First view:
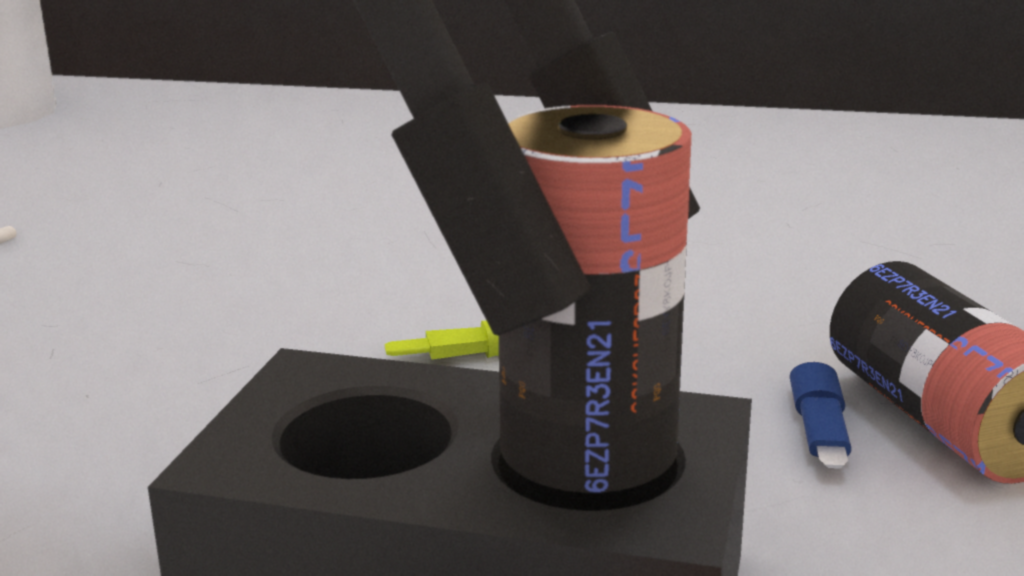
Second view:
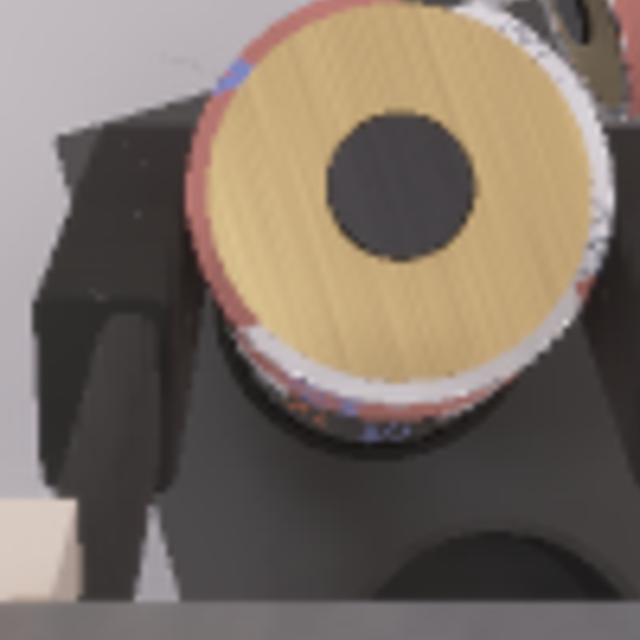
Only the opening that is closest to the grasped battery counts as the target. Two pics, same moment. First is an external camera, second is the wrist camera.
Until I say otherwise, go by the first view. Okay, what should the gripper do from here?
It's lined up and straight, so slide it straight in.
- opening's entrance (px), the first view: (587, 456)
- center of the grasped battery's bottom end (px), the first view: (588, 445)
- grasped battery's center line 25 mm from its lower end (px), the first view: (590, 324)
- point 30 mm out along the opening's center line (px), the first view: (589, 311)
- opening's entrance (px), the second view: (375, 294)
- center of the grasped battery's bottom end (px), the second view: (375, 291)
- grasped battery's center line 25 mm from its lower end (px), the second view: (383, 257)
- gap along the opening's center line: 2.4 mm
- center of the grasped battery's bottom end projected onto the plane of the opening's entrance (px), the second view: (375, 293)
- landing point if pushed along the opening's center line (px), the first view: (588, 456)
